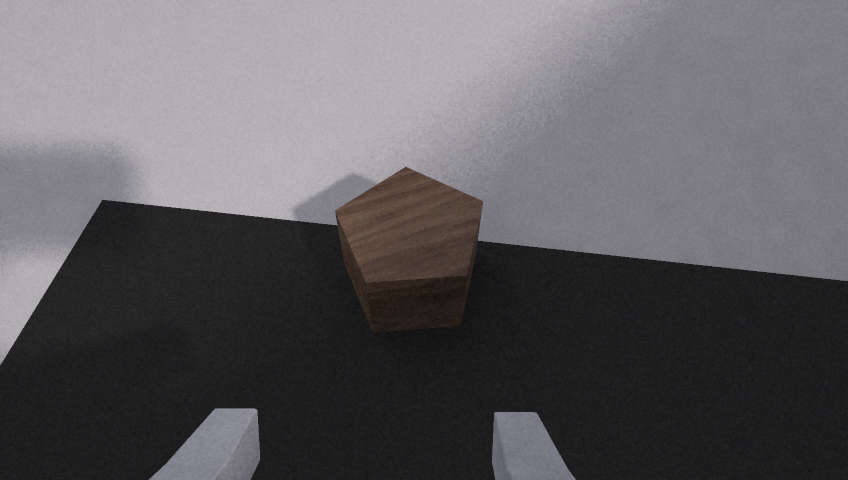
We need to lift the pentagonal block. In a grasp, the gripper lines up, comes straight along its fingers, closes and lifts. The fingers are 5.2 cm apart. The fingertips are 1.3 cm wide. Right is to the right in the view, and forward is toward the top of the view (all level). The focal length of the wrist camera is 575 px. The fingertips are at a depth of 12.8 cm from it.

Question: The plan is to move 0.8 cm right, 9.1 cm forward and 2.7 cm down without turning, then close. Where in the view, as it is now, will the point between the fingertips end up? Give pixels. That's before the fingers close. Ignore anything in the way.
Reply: [416, 202]

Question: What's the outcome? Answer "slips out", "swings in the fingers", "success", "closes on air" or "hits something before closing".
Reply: closes on air

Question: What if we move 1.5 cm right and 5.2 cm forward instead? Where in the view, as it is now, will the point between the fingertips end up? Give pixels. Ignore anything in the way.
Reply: [440, 248]

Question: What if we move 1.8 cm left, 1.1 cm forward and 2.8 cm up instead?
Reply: [277, 331]

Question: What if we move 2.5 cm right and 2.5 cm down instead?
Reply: [480, 468]
